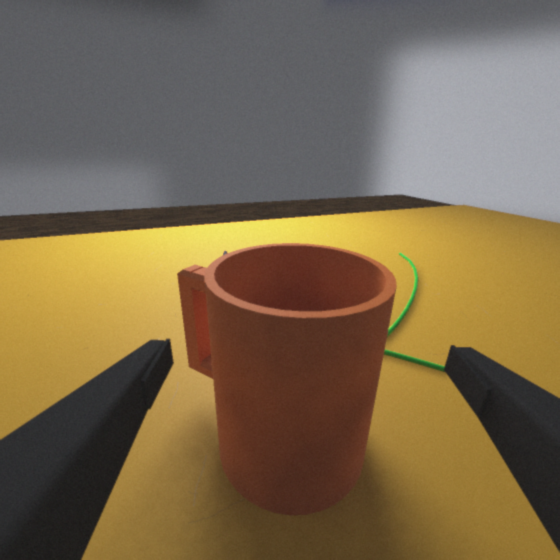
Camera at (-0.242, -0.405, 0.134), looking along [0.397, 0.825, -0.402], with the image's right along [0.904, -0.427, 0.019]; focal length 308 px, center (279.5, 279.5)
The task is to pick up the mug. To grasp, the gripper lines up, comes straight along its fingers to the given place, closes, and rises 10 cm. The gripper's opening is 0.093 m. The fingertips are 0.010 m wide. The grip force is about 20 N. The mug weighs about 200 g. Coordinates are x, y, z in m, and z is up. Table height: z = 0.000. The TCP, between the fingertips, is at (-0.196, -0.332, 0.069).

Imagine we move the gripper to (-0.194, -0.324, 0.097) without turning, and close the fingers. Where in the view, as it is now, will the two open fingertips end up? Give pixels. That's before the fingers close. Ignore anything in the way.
(165, 264) and (449, 270)

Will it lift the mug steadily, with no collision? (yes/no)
no

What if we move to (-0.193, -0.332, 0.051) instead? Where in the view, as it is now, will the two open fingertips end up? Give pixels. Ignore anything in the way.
(186, 389) and (440, 395)

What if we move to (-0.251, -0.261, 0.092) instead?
(9, 247) and (225, 251)

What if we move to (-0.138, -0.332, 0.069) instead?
(318, 316) and (543, 321)

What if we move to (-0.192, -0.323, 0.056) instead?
(182, 363) and (424, 369)

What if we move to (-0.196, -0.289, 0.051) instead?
(164, 332) and (358, 336)

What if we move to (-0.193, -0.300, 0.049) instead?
(175, 346) and (379, 351)

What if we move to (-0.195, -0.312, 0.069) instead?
(167, 321) and (402, 326)
